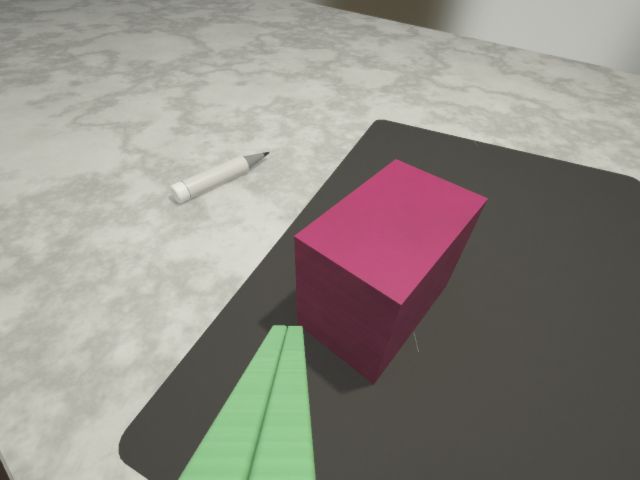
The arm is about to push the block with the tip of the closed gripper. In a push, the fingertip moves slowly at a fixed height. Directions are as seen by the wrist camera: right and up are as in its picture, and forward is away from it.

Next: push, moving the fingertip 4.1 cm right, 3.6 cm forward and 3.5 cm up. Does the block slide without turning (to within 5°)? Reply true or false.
true

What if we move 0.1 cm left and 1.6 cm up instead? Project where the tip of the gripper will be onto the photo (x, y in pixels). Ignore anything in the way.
[285, 302]

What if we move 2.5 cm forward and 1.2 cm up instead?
[292, 303]

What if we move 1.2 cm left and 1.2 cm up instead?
[260, 312]

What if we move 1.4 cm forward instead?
[290, 332]
